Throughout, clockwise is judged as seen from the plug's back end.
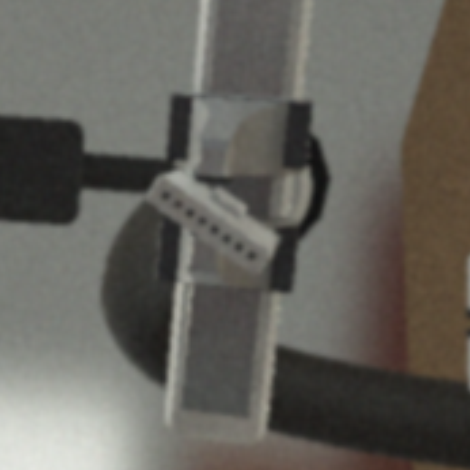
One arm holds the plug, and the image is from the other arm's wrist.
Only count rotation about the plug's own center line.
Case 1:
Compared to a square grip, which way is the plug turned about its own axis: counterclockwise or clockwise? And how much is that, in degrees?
counterclockwise, 30.0°
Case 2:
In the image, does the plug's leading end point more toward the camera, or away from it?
toward
